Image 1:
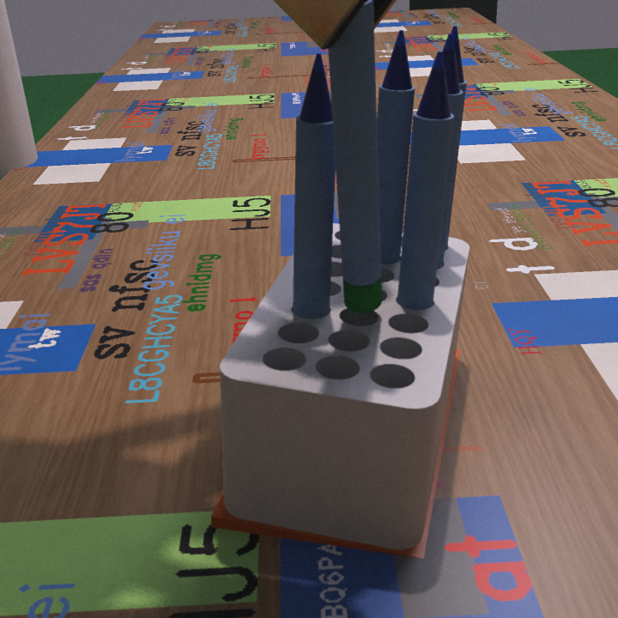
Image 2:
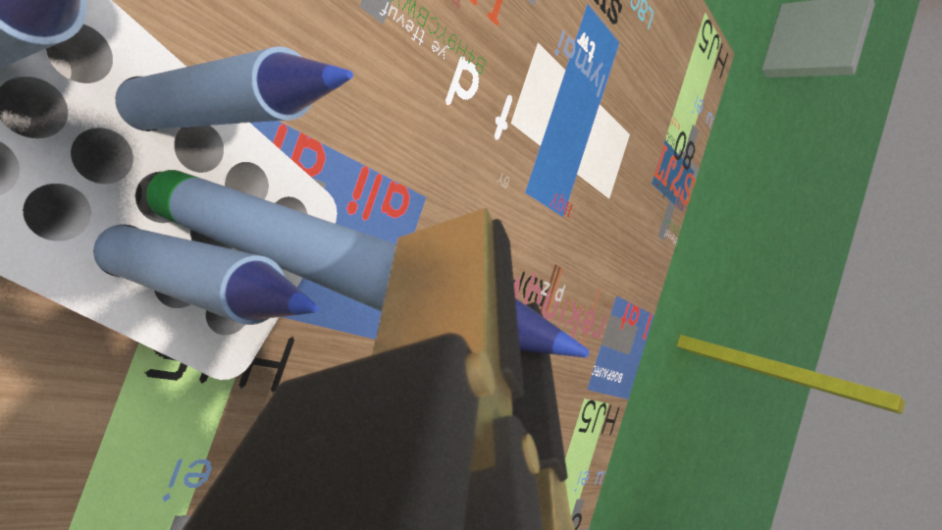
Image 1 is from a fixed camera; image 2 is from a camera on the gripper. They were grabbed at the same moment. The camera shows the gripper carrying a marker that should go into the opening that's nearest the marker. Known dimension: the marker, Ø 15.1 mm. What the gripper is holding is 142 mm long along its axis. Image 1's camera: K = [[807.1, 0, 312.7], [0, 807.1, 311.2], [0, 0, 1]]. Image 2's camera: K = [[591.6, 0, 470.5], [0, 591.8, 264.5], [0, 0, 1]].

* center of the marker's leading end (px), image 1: (363, 303)
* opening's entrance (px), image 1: (359, 316)
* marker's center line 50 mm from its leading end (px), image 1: (358, 194)
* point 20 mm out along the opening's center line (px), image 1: (361, 271)
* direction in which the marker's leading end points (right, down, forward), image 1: [0.07, 0.79, 0.61]
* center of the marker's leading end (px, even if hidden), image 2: (170, 193)
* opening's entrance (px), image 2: (163, 197)
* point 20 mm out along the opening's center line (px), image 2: (190, 200)
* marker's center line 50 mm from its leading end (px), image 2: (269, 231)
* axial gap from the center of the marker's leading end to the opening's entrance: 5.6 mm
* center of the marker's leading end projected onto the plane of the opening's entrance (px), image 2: (162, 192)
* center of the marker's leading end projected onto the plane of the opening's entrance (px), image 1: (362, 315)
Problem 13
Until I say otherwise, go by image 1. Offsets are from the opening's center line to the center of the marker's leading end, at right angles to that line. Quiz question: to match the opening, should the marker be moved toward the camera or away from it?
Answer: Toward it
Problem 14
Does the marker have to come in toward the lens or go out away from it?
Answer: in
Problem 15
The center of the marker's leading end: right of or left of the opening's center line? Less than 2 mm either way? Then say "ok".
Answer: ok
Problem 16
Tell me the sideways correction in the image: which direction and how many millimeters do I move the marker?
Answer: Left, 1.3 mm
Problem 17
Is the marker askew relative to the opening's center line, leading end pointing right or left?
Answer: right
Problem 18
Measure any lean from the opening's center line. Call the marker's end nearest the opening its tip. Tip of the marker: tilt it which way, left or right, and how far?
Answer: 5.1° to the left
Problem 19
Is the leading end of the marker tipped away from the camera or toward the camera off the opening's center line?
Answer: away
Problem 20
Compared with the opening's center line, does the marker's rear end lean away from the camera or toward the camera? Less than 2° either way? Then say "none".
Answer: toward
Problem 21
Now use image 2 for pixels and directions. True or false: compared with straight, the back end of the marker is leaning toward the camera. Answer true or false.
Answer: false
